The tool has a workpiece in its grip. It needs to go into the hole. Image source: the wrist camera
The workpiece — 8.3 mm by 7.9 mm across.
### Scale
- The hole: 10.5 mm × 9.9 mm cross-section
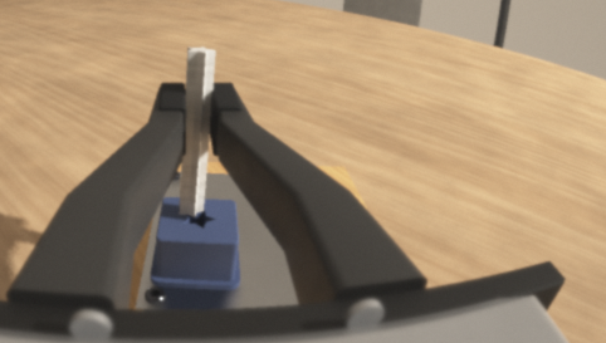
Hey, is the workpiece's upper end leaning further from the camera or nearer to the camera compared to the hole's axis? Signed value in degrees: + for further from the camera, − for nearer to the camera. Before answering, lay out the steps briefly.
If it were straight, the workpiece would be seen about 56° from end-on
It's seen about 58° from end-on
Its upper end leans 58 - 56 = 2° further from the camera, so its tip points nearer to the camera
So: 2

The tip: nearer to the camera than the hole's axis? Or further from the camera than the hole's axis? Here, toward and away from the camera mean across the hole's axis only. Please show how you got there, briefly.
Tip at x=190, y=210, hole at x=198, y=218
Gap along the axis ≈ 1.5 mm
Pushed straight in, it lands at x=189, y=214
Its miss has a component of 3.7 px further from the camera
Scale that way ≈ 1.74 px/mm
Offset = 3.7 / 1.74 = 2.1 mm
So: Further
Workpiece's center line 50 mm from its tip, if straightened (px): x=196, y=62
